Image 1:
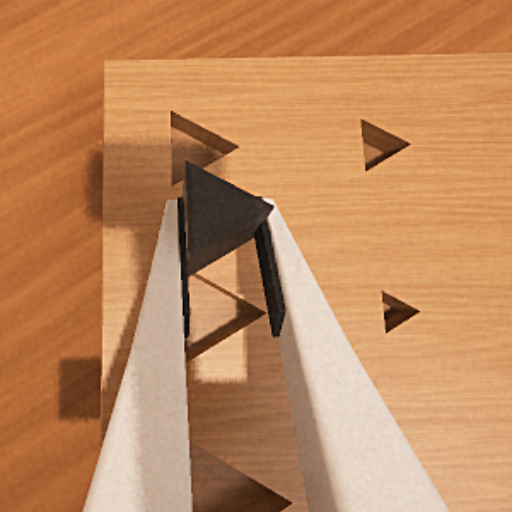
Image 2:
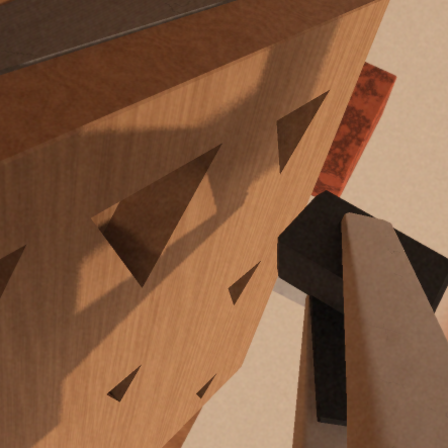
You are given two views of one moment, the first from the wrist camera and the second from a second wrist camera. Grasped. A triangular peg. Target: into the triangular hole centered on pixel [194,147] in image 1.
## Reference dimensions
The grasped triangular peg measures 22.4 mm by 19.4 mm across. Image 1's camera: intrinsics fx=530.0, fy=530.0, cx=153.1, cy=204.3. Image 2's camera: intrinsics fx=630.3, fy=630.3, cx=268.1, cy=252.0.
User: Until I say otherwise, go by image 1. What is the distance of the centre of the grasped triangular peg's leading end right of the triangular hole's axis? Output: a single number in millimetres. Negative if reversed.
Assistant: 1.5

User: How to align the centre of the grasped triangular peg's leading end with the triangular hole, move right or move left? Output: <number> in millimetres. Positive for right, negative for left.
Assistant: -1.5
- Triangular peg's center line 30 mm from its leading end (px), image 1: (215, 209)
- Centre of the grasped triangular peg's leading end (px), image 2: (290, 233)
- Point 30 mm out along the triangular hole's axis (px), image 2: (395, 190)
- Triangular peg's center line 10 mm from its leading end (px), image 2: (331, 257)
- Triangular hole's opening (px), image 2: (296, 129)
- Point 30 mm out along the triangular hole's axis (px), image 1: (200, 113)
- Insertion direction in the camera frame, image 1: [0.02, 0.20, 0.98]
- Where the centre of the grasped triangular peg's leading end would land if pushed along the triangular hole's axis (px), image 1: (200, 249)

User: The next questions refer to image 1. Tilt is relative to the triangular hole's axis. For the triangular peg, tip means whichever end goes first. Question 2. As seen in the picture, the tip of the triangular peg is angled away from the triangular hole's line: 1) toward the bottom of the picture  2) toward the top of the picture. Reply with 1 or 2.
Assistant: 1
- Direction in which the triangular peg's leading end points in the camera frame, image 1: [0.02, 0.29, 0.96]
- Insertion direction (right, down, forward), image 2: [-0.79, -0.55, 0.26]
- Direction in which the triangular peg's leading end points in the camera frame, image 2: [-0.84, -0.50, 0.19]

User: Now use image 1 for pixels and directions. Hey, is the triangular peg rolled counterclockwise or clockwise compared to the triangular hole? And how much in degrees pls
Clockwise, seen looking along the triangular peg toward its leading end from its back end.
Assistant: 0 deg
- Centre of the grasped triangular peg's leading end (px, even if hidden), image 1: (205, 240)

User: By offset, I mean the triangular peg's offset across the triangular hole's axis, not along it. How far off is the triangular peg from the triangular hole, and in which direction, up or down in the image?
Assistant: 33.5 mm down

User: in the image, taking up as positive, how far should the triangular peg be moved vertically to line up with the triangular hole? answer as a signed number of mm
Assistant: +33.5 mm
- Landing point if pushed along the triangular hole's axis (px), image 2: (215, 183)
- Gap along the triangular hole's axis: 20.5 mm
